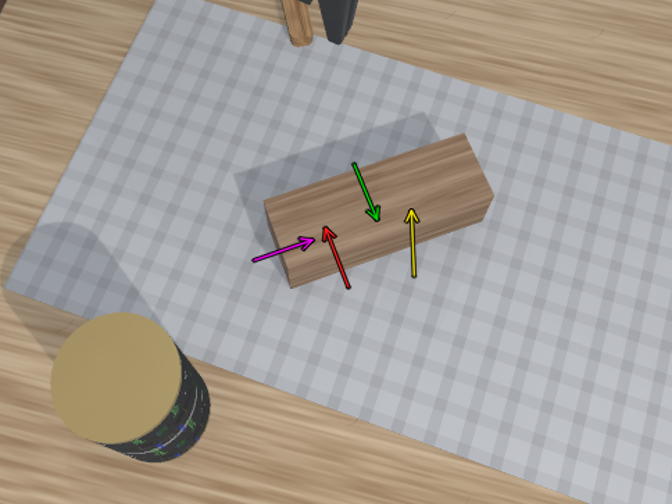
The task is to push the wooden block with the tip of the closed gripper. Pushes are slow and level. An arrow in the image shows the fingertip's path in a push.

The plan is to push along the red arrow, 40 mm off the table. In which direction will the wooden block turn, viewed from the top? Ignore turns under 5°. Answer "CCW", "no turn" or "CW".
CW
